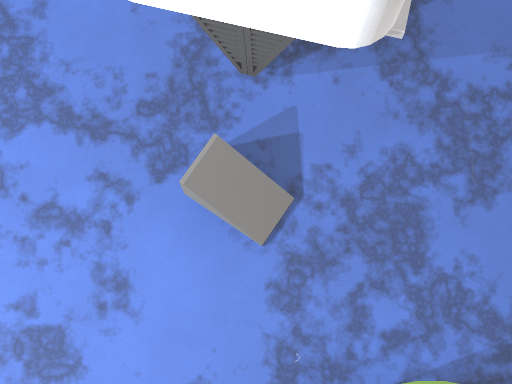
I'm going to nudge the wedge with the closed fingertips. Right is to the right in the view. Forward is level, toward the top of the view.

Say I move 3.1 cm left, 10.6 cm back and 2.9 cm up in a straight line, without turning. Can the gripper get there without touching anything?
No
